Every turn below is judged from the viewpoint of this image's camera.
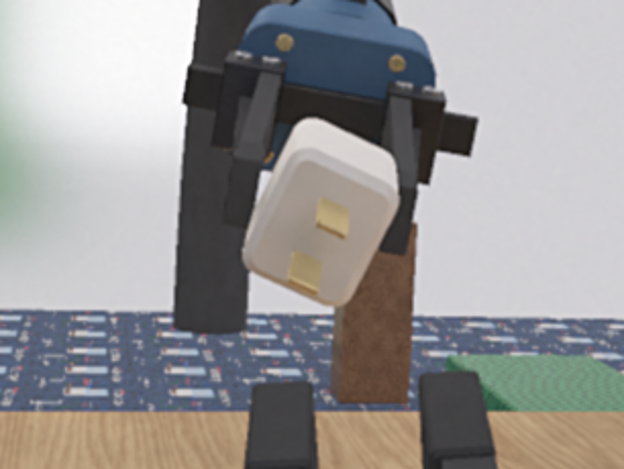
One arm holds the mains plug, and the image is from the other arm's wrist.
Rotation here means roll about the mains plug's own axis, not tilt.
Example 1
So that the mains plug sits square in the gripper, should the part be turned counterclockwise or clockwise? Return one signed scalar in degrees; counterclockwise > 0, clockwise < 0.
16
